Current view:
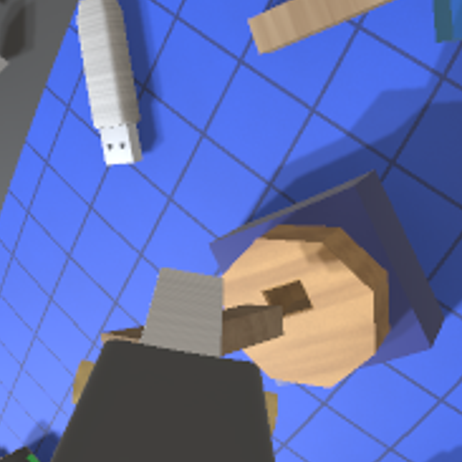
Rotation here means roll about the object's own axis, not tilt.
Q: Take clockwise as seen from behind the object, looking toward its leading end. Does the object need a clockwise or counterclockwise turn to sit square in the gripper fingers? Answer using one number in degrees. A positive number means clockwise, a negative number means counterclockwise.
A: +26
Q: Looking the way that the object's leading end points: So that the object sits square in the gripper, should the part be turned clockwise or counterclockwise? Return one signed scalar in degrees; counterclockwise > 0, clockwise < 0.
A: -26
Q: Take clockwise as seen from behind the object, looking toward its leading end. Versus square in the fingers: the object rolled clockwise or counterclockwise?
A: counterclockwise
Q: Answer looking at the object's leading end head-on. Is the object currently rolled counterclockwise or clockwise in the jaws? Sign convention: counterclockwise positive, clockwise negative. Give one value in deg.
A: -26
